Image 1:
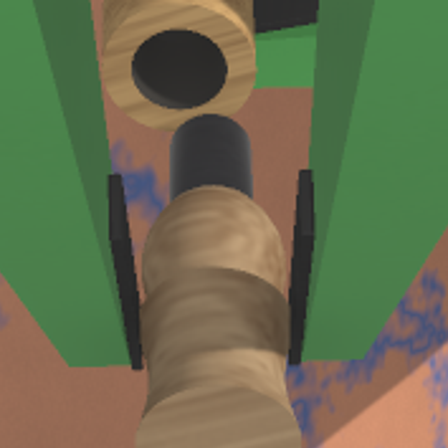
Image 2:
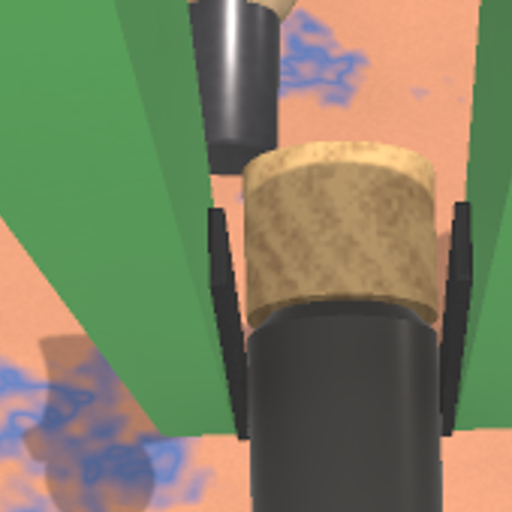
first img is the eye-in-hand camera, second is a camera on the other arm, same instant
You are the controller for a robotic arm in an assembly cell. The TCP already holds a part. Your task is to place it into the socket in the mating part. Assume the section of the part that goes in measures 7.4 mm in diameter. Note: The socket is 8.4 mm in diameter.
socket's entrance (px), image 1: [179, 70]
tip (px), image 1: [210, 146]
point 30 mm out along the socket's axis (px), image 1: [183, 323]
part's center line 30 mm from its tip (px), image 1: [216, 386]
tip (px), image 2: [225, 160]
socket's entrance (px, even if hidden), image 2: [338, 173]
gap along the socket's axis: 1.0 mm
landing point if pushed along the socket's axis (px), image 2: [226, 174]
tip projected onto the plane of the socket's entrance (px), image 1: [210, 138]
